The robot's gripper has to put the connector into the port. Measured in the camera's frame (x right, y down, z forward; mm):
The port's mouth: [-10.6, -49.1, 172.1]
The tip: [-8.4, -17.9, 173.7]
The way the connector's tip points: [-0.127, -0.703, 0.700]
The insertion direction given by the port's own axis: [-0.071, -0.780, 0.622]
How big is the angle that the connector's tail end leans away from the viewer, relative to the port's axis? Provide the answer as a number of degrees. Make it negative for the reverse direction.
-6.3

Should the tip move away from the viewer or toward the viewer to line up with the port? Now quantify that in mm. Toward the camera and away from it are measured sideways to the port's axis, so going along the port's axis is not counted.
Toward, 21 mm

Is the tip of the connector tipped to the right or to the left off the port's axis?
Left

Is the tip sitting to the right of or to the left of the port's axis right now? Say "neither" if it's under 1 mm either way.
neither
